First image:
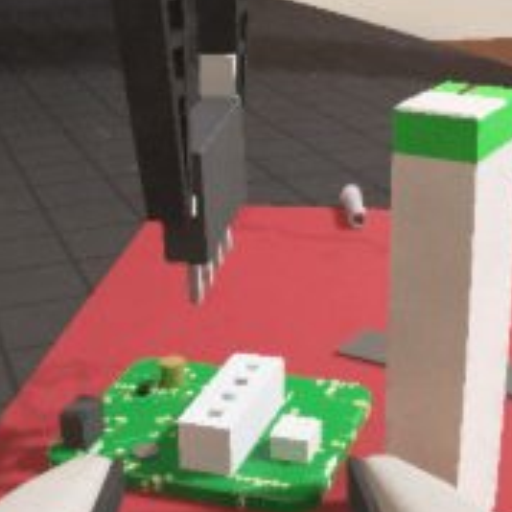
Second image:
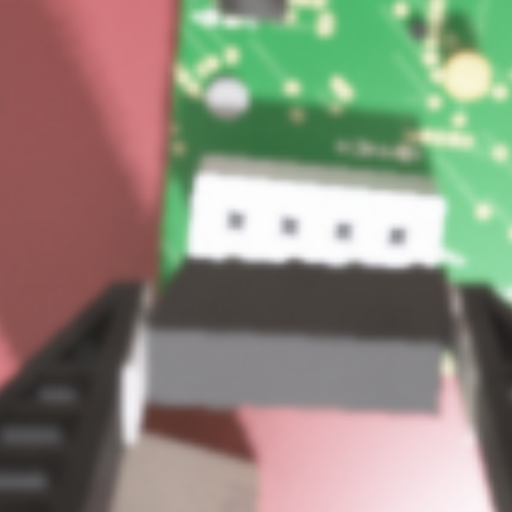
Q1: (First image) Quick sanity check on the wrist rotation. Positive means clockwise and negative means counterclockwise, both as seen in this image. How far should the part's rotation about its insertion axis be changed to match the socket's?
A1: 6°
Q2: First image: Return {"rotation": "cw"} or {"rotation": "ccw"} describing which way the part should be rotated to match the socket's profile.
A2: {"rotation": "cw"}
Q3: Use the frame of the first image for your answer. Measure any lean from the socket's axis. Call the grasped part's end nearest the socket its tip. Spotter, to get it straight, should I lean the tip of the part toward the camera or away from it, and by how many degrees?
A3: Toward the camera, 7°
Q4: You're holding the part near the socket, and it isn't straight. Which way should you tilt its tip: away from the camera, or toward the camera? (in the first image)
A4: toward
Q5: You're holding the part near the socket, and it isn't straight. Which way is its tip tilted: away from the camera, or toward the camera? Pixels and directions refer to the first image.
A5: away
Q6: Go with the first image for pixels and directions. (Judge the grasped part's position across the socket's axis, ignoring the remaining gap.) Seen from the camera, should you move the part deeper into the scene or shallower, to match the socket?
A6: Shallower
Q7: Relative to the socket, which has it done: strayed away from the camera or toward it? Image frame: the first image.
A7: away
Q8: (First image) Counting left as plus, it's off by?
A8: 3.9 mm
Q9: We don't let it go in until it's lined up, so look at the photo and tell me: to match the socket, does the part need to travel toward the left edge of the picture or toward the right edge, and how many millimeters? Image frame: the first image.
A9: Toward the right edge, 3.9 mm
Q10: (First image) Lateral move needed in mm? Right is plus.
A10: 3.9 mm
